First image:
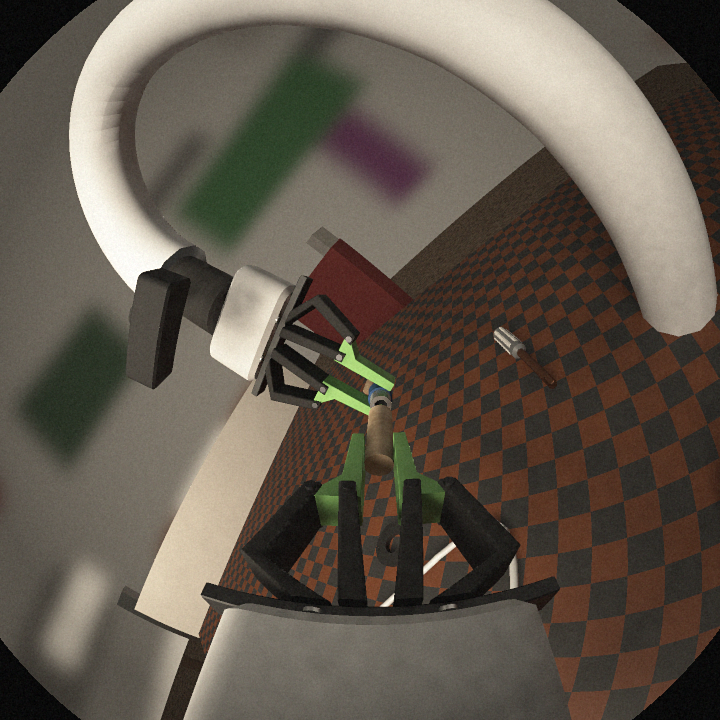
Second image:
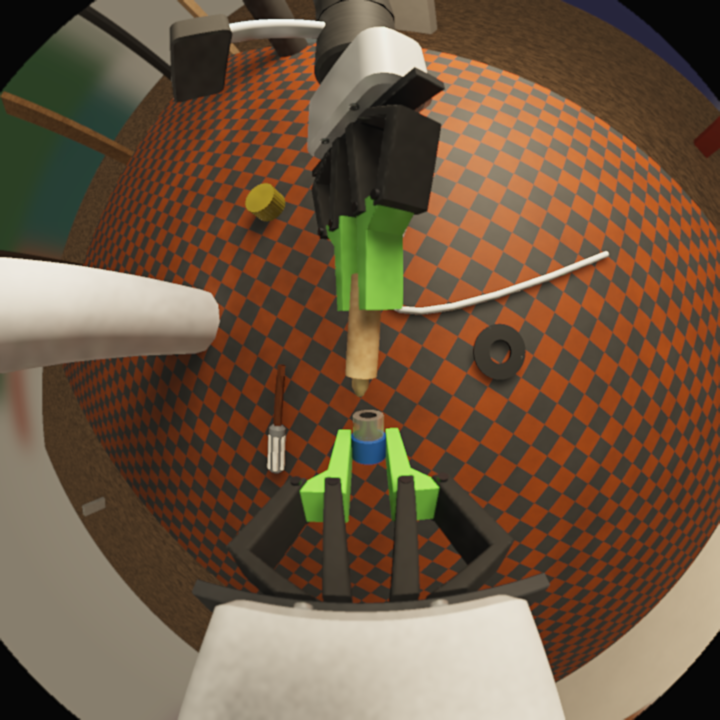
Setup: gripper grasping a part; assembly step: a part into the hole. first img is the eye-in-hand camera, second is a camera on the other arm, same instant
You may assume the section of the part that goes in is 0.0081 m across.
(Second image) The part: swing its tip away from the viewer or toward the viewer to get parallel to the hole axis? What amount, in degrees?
away, 1°
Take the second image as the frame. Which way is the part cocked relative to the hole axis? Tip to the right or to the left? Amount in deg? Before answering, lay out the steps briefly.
Tip at (359, 395)
30 mm back along its center line: (363, 333)
If it were straight, that would be at (357, 333)
The difference has a component of 5.7 px to the right
At about 2.14 px/mm, that's 5.7 / 2.14 = 2.7 mm
Its tail end leans asin(2.7 / 30) = 5° that way, so its tip points to the left
So: left, 5°
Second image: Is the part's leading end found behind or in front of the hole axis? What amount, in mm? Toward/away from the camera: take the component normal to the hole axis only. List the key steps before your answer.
The second image: tip at (359, 395), hole at (368, 415)
The first image: tip at (380, 406), hole at (380, 405)
Let g be the gap along the axis, d the offset away from the second image's camera, and s the offset to the right in the second image
s ≈ -4.0 mm
In the second image it looks 9.6 mm out along the axis: 0.93 g + 0.36 d + 0.01 s = 9.6
In the first image it looks -0.1 mm across the axis (right is positive): 0.86 d - 0.52 s = -0.1
Solving: g = 11.3 mm, d = -2.5 mm
So: in front, 2.5 mm
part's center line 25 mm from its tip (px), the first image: (380, 428)
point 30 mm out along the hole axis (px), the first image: (381, 426)
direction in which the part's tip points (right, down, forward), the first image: [0.09, -0.38, 0.92]
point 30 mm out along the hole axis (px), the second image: (367, 356)
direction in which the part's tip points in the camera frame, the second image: [-0.06, 0.98, 0.18]
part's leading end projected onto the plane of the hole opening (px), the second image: (360, 417)
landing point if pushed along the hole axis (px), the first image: (380, 399)
